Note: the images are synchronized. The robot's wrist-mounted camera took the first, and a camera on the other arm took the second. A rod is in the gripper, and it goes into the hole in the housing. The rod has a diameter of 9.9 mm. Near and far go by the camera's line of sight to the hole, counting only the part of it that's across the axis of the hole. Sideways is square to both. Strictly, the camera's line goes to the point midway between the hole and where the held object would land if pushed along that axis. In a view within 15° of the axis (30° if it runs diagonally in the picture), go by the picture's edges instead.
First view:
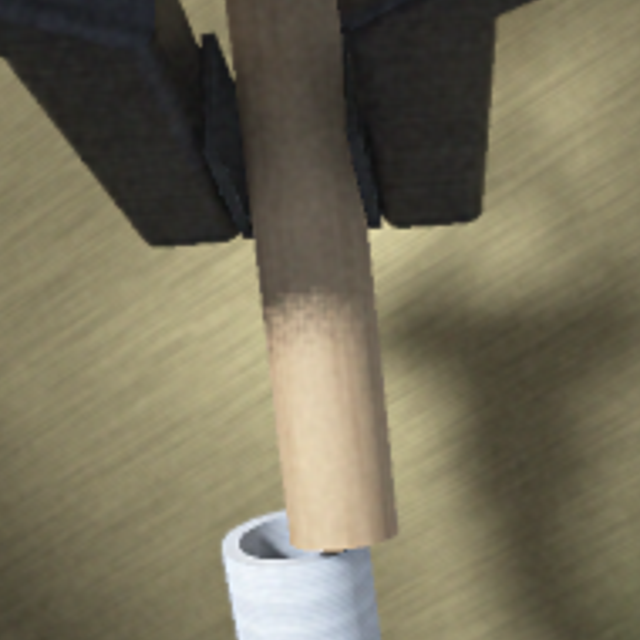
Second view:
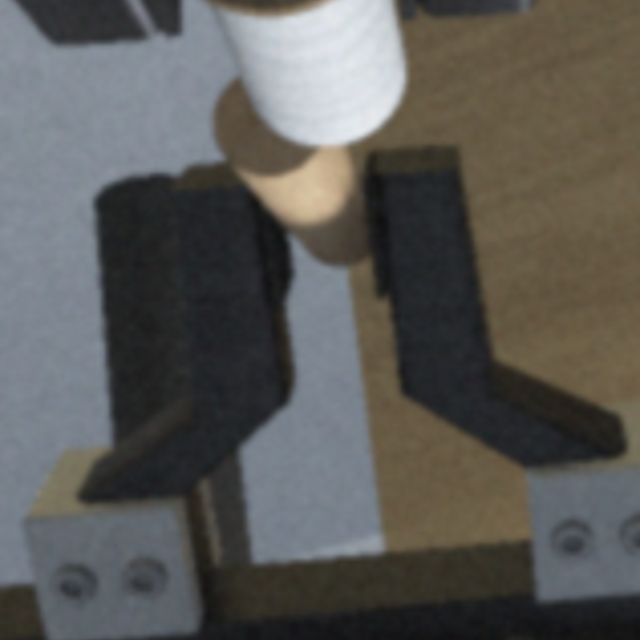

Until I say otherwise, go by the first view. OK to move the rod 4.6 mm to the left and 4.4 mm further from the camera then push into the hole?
Not yet. Tilt the rod's back end 10° nearer to the camera, pivoting on its leading end. Then make that move, and slide it straight in.
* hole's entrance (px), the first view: (294, 535)
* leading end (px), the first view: (344, 536)
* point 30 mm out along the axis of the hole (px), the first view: (245, 216)
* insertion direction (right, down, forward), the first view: [0.07, 0.92, 0.39]
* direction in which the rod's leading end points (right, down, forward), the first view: [0.08, 0.97, 0.21]
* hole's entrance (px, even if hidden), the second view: (326, 73)
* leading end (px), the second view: (269, 121)
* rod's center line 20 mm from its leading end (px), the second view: (304, 173)
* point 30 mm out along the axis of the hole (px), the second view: (367, 203)
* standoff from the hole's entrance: 1.1 mm
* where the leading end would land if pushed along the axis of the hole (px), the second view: (267, 116)
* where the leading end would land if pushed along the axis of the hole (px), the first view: (346, 547)
